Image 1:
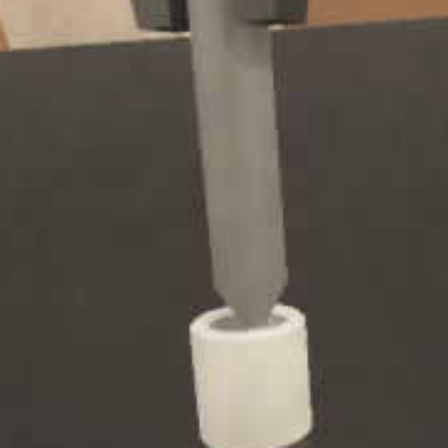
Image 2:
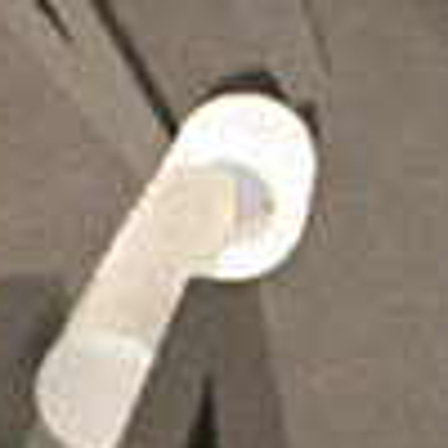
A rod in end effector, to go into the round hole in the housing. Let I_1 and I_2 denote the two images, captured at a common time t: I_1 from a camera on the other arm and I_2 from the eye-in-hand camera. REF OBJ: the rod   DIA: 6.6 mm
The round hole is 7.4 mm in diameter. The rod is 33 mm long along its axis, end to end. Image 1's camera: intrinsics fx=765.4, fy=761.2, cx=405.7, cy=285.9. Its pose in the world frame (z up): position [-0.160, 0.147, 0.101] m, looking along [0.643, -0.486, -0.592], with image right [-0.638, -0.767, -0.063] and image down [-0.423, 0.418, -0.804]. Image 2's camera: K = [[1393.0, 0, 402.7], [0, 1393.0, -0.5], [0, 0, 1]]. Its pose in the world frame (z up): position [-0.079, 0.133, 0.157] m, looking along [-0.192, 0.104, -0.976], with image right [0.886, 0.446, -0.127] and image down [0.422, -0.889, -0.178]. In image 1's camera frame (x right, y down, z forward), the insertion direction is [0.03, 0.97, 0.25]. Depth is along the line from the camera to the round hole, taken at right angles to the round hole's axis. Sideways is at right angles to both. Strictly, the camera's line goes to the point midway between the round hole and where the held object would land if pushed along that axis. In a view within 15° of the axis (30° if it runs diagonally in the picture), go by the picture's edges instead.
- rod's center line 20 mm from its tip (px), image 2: (151, 291)
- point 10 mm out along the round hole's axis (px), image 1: (239, 216)
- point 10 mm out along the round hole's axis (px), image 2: (207, 256)
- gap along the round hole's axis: 0.2 mm
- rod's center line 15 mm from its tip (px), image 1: (241, 163)
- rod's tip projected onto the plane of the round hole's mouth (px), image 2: (200, 187)
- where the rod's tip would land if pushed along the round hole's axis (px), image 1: (254, 325)
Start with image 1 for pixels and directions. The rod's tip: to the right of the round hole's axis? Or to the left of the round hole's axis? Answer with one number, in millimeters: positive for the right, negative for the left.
0.6
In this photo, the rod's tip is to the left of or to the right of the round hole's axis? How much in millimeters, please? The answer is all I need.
0.6 mm right
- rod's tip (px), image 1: (254, 323)
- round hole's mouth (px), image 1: (247, 318)
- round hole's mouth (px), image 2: (226, 207)
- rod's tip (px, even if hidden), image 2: (199, 188)
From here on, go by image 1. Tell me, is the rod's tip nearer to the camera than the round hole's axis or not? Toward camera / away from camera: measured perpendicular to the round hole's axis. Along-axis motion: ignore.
yes
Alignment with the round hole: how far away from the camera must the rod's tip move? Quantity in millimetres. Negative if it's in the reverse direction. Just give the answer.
2.4
